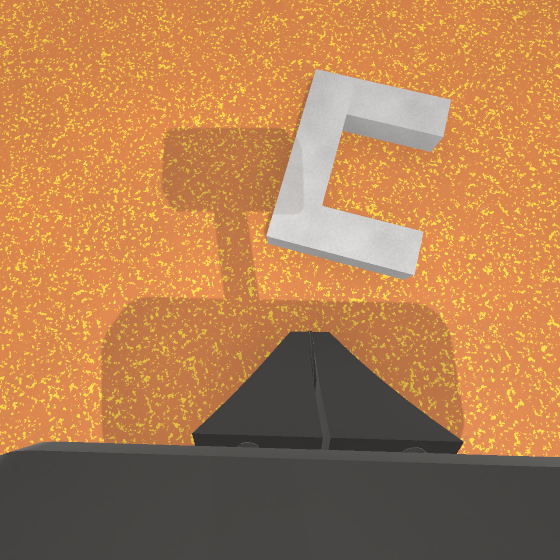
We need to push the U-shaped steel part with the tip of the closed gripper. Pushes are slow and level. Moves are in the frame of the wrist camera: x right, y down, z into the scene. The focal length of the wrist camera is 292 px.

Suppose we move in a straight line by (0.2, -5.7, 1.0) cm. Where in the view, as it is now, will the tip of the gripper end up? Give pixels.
(310, 202)

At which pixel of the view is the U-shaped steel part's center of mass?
(346, 169)

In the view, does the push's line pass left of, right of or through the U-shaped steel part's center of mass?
Left of it

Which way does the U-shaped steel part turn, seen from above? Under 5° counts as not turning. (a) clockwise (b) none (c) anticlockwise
a

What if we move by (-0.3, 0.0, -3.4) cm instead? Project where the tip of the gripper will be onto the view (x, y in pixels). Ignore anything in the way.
(311, 362)

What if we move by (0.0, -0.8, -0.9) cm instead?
(311, 322)
